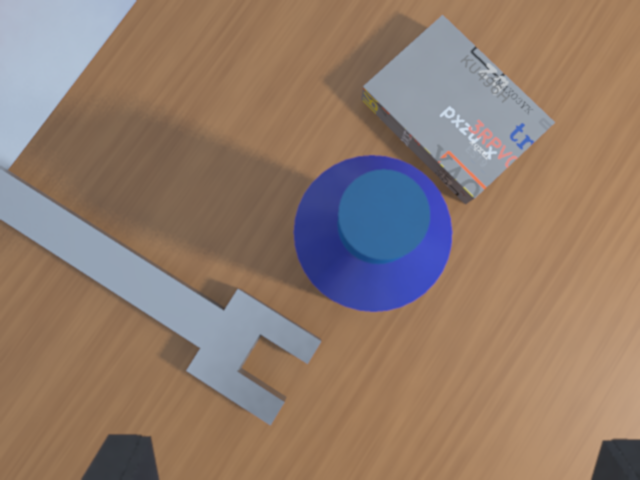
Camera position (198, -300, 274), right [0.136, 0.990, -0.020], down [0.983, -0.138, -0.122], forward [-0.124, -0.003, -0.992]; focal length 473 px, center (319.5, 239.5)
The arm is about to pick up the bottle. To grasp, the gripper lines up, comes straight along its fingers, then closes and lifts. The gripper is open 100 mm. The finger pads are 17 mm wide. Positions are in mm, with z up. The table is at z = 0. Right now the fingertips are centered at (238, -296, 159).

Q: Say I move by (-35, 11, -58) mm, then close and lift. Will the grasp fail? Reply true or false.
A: true

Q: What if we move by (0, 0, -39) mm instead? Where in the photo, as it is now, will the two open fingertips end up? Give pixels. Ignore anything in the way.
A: (202, 419) and (522, 422)

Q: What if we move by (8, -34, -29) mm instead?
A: (80, 471) and (424, 475)

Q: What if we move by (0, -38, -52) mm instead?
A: (103, 425) and (395, 427)
